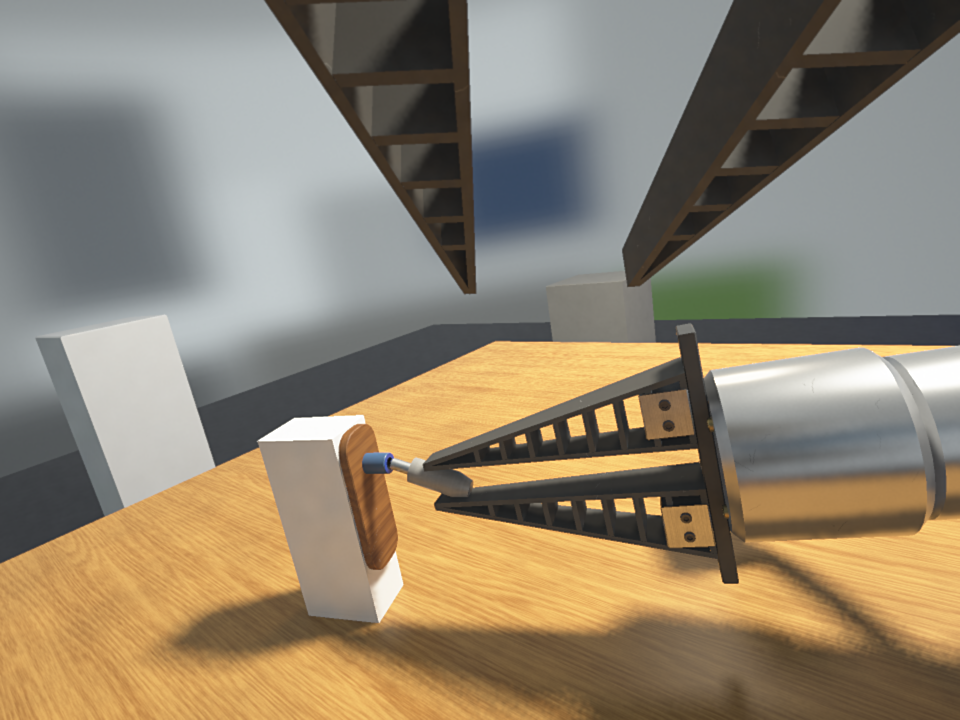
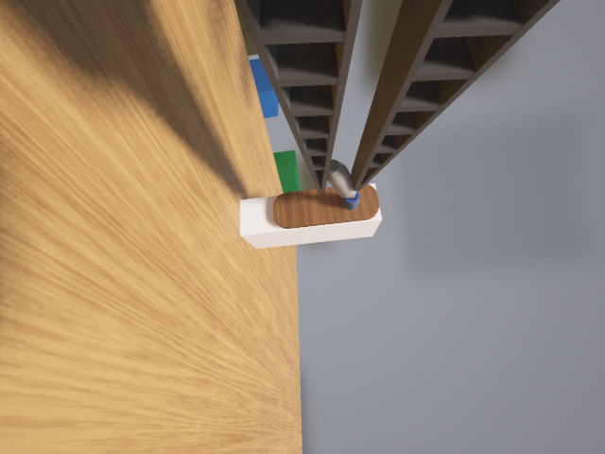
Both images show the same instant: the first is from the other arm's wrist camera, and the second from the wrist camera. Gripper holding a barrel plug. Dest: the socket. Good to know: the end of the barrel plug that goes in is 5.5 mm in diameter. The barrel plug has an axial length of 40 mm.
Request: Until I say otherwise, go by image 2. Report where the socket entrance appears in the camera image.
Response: (352, 195)
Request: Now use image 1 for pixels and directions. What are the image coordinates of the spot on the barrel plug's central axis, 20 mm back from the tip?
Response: (430, 475)
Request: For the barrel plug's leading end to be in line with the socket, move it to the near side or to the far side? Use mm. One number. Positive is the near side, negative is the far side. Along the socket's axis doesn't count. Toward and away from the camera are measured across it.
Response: 0
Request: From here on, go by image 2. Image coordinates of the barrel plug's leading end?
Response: (352, 195)
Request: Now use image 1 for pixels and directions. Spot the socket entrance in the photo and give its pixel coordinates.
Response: (389, 463)
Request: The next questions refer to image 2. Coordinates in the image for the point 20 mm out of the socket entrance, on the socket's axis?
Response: (354, 181)
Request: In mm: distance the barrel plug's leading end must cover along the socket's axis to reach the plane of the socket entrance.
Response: 1 mm
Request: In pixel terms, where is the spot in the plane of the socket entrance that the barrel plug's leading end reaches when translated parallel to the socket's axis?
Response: (352, 196)
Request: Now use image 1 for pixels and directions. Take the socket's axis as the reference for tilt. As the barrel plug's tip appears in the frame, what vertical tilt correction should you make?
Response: Tip tilted down
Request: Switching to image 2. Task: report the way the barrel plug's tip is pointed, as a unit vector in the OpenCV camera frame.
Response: [0.42, 0.26, 0.87]
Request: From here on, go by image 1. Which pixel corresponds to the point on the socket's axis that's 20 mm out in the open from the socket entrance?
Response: (428, 462)
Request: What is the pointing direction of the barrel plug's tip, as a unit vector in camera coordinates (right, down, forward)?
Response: [-0.94, -0.24, 0.24]
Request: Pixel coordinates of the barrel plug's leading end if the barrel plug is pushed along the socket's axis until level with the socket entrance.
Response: (389, 463)
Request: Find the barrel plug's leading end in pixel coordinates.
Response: (391, 463)
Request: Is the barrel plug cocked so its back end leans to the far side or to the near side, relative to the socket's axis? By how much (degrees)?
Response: far side, 8°
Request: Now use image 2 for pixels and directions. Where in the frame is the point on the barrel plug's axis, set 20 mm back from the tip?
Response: (343, 182)
